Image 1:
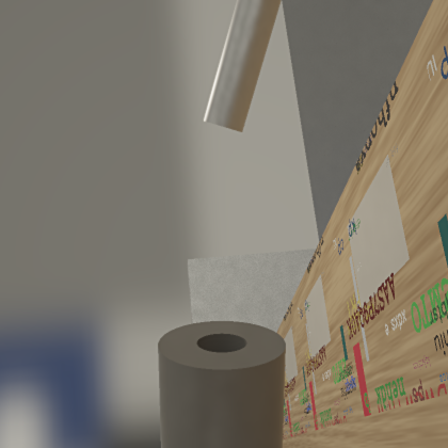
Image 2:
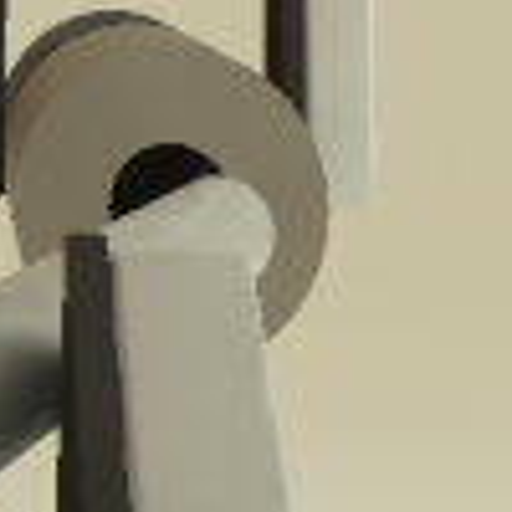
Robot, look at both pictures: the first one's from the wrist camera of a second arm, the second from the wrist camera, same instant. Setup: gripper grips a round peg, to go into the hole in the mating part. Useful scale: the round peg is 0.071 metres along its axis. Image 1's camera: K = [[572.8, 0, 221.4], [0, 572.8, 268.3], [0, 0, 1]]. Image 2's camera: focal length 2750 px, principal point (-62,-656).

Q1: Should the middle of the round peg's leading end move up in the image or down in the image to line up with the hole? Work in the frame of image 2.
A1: Down
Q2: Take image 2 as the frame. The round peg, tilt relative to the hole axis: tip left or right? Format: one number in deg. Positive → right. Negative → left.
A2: 16
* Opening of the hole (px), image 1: (221,342)
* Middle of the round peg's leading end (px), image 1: (222,126)
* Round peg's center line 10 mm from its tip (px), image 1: (246,43)
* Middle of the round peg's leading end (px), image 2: (219,232)
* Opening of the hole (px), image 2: (170,207)
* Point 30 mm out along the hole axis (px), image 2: (224,278)
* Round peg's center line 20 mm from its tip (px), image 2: (121,293)
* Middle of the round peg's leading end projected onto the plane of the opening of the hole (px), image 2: (168,172)
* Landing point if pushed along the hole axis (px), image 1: (222,347)
